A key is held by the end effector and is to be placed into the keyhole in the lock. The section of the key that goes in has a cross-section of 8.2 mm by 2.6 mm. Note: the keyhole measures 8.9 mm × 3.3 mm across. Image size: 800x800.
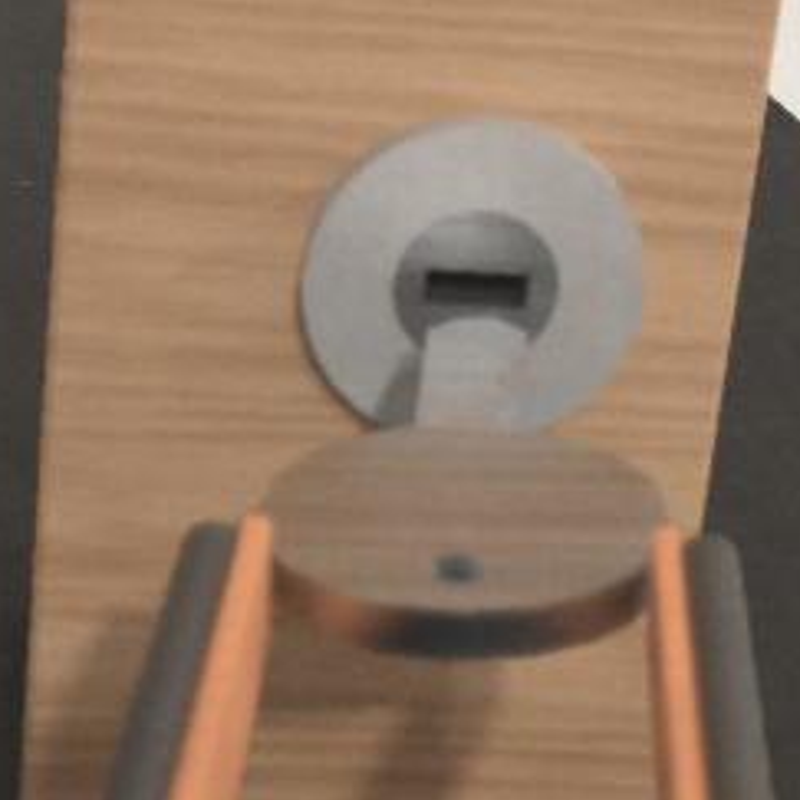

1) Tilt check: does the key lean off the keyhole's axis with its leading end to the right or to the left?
Right
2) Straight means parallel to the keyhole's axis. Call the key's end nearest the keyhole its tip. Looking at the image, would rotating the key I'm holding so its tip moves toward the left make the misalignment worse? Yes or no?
No
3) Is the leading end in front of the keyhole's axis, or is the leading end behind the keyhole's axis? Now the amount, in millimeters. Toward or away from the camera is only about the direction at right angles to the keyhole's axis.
Behind, 1 mm
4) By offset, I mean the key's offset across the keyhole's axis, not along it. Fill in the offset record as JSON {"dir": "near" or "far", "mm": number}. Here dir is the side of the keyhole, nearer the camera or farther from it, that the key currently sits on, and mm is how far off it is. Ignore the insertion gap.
{"dir": "far", "mm": 1}
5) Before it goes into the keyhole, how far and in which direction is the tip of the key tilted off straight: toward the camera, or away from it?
3° away from the camera
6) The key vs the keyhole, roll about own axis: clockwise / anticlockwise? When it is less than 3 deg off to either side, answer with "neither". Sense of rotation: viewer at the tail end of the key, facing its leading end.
Anticlockwise
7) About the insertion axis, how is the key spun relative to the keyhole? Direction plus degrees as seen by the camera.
CCW 5°
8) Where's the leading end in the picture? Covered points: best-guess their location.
(479, 331)
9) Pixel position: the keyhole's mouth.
(476, 288)
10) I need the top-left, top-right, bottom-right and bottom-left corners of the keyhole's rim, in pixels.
(425, 267), (530, 273), (525, 309), (421, 304)
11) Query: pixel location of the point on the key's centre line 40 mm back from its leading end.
(461, 560)
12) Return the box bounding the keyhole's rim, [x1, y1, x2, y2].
[421, 267, 530, 309]
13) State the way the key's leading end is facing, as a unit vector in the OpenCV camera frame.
[-0.01, -0.32, 0.95]
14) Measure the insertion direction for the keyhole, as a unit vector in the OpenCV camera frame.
[-0.16, -0.34, 0.93]
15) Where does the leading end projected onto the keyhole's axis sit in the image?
(485, 320)
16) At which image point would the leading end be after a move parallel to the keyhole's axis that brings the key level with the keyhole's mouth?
(469, 299)
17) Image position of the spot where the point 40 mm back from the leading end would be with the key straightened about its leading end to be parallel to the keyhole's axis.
(549, 567)
